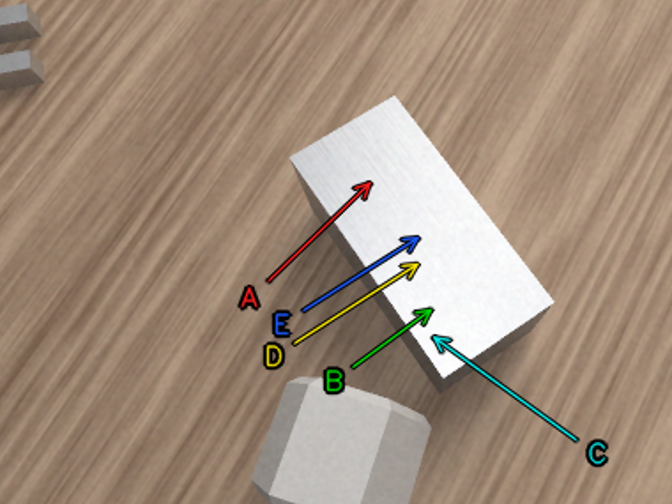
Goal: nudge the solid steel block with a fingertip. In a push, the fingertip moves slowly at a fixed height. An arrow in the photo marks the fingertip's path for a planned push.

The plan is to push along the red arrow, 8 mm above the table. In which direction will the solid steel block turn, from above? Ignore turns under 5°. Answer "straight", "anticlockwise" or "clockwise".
clockwise
